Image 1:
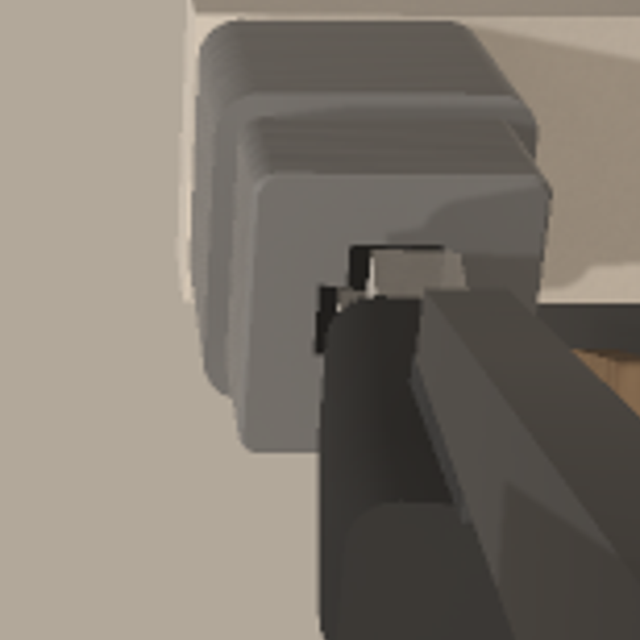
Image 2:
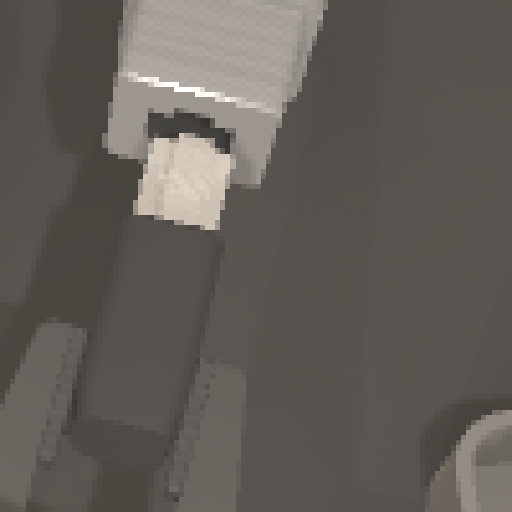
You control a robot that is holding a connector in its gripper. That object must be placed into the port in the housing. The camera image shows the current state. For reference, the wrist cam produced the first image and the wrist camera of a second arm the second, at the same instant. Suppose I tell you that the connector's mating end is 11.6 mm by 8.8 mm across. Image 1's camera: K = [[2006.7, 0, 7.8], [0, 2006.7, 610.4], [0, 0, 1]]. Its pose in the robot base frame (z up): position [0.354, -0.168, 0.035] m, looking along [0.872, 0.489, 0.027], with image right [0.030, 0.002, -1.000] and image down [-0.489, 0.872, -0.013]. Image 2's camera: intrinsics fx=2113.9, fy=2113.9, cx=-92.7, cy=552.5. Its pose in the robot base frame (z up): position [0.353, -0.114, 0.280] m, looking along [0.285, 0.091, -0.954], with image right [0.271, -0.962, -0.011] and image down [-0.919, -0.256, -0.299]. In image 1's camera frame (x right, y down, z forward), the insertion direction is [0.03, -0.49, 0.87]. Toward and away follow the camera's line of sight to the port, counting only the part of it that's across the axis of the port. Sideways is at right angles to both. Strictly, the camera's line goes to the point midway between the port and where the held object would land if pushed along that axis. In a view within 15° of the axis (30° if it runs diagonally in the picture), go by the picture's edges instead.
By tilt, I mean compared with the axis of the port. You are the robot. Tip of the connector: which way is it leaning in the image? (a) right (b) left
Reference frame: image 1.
a

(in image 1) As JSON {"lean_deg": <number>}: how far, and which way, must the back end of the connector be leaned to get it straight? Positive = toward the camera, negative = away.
{"lean_deg": -3}

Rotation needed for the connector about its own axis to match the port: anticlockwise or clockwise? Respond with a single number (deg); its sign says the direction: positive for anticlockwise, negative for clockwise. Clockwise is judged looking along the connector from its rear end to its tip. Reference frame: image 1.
0

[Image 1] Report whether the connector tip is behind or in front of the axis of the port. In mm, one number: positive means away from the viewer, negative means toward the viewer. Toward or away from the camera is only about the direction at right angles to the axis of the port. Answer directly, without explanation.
-0.7

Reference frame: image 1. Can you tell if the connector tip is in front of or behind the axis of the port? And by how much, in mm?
0.7 mm in front

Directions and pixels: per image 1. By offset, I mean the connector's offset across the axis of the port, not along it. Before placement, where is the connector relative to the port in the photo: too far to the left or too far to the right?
It's too far to the right.
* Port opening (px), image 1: [390, 321]
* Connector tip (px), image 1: [408, 321]
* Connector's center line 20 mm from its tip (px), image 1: [420, 423]
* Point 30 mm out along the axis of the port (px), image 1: [452, 485]
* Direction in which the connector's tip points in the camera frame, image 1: [0.13, -0.47, 0.87]
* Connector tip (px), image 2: [191, 157]
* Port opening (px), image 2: [189, 133]
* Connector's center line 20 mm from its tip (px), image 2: [161, 275]
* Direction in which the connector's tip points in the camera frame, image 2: [0.26, -0.89, 0.38]
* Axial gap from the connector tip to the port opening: 3.2 mm
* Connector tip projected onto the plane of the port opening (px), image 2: [196, 138]
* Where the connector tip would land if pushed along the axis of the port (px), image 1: [402, 307]

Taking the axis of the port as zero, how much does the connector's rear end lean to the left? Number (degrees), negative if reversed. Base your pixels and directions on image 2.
-1

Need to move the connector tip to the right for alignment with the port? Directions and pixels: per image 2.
No

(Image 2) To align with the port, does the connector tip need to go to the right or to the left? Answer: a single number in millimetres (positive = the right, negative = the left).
-1.2
